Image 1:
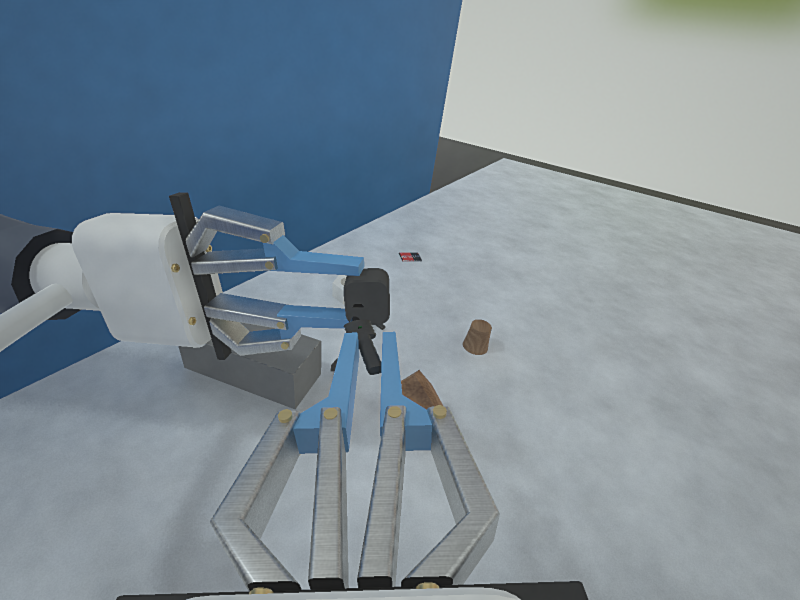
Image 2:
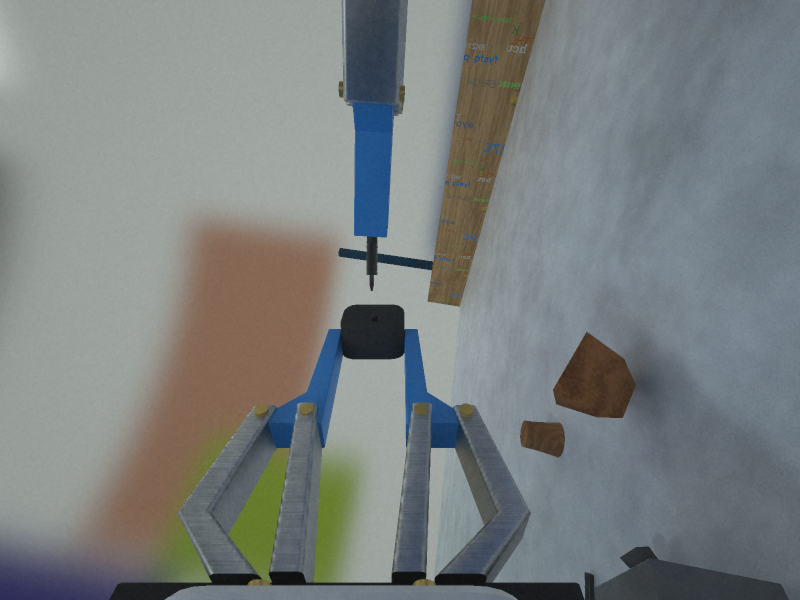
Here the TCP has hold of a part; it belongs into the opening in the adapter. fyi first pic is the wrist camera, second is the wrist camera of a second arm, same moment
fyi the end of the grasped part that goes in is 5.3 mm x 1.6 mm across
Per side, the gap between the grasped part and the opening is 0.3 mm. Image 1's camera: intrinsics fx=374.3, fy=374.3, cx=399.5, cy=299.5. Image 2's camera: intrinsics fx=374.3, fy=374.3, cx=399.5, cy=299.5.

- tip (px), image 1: (354, 317)
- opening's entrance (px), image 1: (358, 305)
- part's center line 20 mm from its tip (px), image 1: (363, 338)
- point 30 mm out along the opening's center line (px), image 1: (353, 336)
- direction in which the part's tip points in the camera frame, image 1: [-0.31, -0.46, 0.83]
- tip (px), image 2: (371, 290)
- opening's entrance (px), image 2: (374, 318)
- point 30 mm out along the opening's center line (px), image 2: (372, 252)
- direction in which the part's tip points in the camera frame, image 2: [-0.02, 0.99, 0.11]
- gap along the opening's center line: 13.5 mm
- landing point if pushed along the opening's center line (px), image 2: (372, 319)
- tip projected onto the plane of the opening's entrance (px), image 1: (356, 304)

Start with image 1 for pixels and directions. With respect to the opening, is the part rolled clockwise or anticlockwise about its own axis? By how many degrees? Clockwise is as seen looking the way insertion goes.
0 deg

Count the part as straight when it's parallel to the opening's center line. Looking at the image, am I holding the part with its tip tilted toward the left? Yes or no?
Yes
